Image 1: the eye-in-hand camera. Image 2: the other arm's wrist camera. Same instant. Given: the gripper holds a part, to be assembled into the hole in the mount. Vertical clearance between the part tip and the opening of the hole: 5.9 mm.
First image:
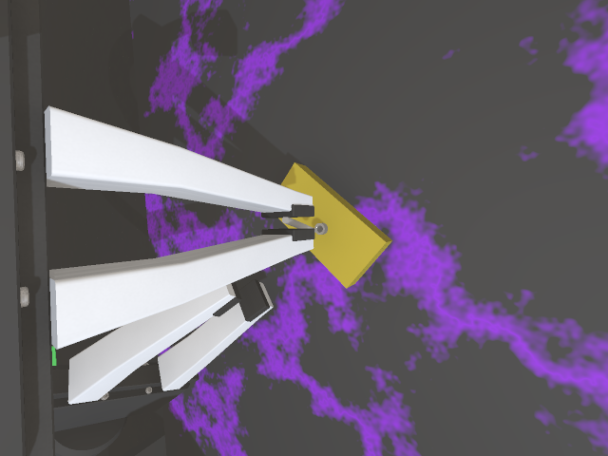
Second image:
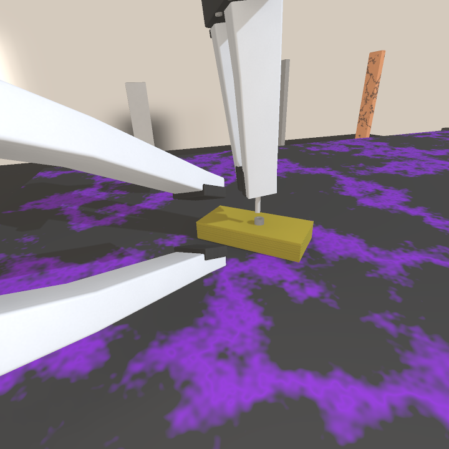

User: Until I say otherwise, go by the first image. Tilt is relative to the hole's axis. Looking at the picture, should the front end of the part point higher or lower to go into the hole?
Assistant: higher

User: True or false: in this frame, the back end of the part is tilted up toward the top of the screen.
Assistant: True

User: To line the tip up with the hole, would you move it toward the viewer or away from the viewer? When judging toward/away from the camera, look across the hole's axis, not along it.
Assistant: Toward

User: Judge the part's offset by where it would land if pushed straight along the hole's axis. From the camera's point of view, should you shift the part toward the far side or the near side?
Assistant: The near side

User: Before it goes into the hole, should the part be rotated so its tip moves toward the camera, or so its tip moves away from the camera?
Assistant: It should be rotated so its tip moves toward the camera.

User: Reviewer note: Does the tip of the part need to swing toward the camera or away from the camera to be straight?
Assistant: The tip needs to swing 5.7° toward the camera.

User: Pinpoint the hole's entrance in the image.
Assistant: x=319, y=228

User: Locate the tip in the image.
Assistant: x=312, y=230

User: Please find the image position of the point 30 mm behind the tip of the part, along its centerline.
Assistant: x=290, y=221

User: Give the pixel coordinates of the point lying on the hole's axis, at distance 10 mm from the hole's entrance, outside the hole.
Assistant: x=312, y=229

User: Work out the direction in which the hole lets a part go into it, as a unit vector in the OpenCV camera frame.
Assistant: [0.52, -0.02, 0.86]

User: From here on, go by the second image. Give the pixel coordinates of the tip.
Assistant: x=257, y=212

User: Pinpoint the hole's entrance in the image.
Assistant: x=259, y=218

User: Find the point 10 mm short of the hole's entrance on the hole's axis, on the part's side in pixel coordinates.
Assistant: x=259, y=207

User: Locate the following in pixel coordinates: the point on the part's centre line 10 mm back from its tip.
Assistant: x=257, y=200

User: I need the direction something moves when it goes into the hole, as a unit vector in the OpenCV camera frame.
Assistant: [0.03, 0.90, 0.43]

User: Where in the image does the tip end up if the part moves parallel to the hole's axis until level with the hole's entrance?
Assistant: x=257, y=219

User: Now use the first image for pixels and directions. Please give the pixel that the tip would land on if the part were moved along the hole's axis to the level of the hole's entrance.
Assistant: x=317, y=230

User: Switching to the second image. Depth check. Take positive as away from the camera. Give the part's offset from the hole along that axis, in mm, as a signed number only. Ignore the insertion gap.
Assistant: -1.8

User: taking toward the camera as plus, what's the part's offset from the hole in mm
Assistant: +1.8 mm
